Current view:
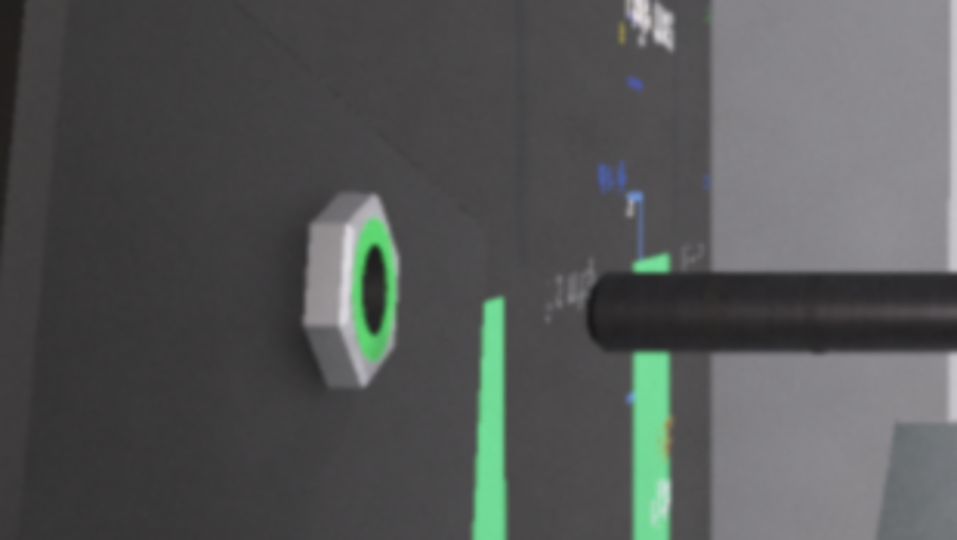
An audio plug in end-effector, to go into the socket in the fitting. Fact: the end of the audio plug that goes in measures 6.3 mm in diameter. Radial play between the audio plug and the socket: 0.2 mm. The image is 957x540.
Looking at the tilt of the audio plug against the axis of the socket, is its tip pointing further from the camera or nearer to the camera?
Further
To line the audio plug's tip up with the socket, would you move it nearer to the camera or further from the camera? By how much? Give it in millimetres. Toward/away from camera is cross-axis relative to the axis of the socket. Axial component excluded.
Nearer, 6.2 mm
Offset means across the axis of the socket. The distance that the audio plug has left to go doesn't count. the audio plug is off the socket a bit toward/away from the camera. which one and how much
away, 6.2 mm
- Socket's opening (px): (374, 289)
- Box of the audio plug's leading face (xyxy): [585, 283, 605, 341]
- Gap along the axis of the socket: 14.1 mm
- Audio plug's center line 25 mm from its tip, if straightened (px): (926, 312)
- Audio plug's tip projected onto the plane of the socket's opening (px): (398, 312)
